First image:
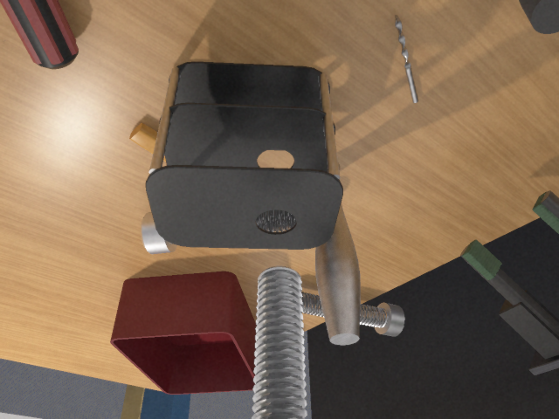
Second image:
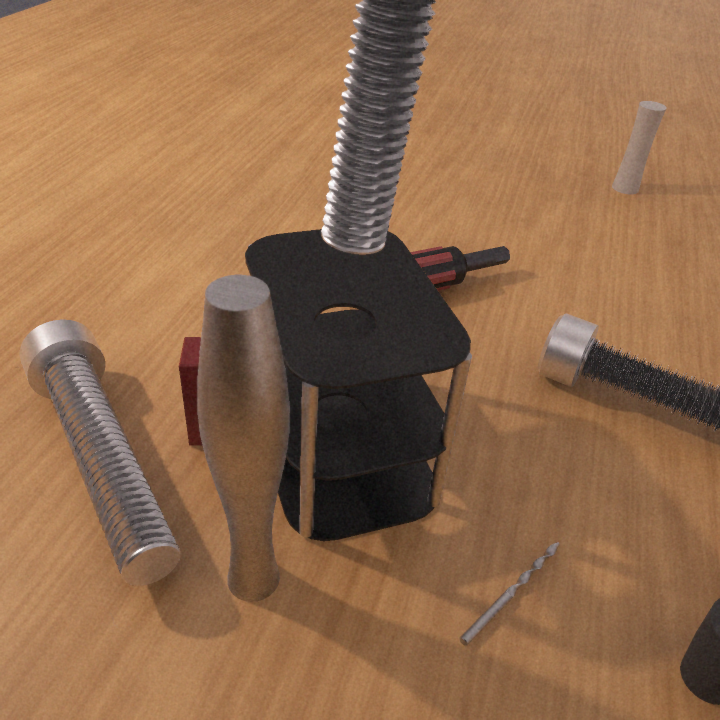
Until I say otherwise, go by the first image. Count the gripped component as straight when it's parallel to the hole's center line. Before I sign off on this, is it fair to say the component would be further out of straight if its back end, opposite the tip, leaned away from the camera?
No
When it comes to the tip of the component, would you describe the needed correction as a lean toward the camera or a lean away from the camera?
Toward
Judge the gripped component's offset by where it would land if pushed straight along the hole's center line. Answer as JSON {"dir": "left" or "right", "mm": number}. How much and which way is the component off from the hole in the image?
{"dir": "right", "mm": 1.3}
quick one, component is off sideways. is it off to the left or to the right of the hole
to the right
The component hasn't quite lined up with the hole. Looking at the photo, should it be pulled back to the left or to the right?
It should be pulled back to the left.
